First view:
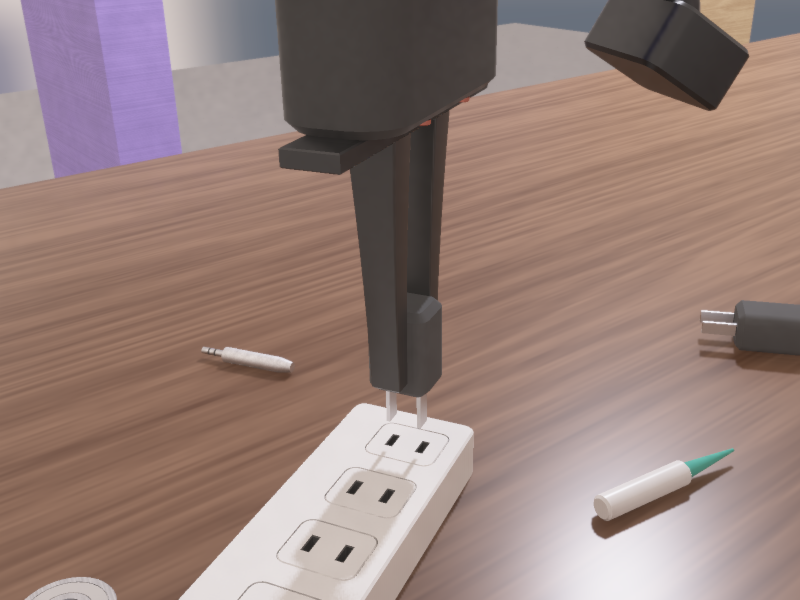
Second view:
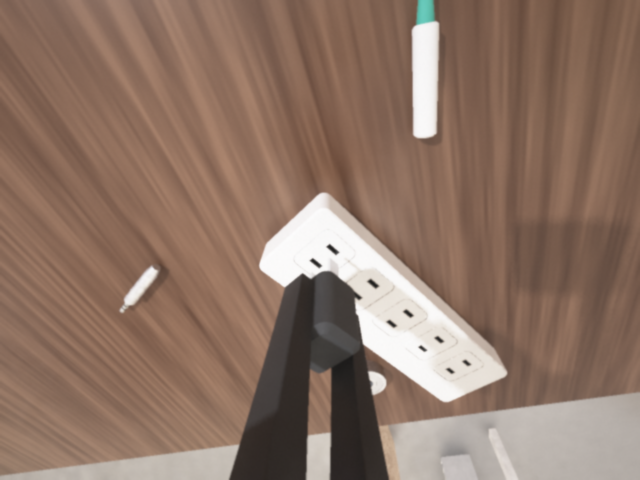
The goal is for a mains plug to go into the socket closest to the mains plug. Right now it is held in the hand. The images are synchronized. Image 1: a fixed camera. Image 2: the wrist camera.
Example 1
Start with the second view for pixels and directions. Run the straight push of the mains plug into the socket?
Yes. It's lined up and straight, so guide it straight in.
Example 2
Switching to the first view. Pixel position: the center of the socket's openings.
(407, 443)
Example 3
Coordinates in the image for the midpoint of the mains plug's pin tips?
(406, 421)
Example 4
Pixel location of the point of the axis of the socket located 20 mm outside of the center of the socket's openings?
(406, 399)
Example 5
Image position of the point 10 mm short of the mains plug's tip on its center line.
(406, 399)
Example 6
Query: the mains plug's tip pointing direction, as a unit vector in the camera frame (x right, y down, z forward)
[0.02, 0.91, 0.42]
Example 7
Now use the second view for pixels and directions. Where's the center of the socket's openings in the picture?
(324, 256)
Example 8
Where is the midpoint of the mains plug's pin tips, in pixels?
(324, 268)
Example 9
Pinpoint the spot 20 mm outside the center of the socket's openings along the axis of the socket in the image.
(323, 280)
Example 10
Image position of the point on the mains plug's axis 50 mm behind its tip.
(322, 352)
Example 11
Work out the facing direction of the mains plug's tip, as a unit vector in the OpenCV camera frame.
[0.02, -0.53, 0.85]
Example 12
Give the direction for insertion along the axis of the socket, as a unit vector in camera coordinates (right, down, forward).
[0.02, -0.53, 0.85]
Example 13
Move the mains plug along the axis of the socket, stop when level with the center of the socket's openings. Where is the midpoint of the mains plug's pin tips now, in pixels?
(324, 256)
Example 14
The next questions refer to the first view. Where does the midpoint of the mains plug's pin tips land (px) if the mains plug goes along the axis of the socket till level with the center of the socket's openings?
(407, 443)
